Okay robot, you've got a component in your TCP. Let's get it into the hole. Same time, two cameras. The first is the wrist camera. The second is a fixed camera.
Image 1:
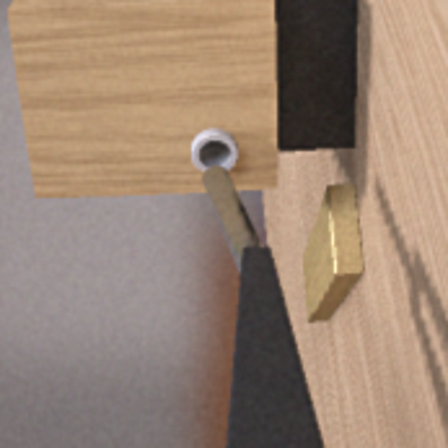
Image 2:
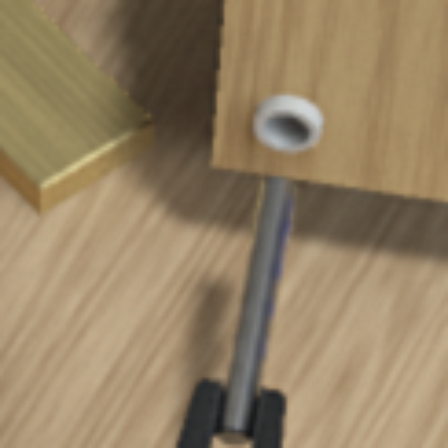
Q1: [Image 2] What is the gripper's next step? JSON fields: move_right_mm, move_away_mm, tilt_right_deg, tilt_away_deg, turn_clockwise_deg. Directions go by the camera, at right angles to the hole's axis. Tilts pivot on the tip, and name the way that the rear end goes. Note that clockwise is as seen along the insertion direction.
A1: {"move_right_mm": -0.7, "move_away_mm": 0.2, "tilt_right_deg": 0, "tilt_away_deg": -11, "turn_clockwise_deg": 0}
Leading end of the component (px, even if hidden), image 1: (215, 176)
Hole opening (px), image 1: (215, 154)
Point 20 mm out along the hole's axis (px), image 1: (216, 197)
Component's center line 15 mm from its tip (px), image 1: (229, 209)
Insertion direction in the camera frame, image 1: [-0.05, -0.33, 0.94]
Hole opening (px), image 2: (286, 131)
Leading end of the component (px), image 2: (280, 184)
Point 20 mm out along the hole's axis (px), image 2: (268, 221)
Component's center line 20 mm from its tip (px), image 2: (260, 289)
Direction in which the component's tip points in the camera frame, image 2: [0.20, -0.92, 0.35]
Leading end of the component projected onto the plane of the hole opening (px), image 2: (290, 131)
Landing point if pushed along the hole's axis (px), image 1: (214, 152)
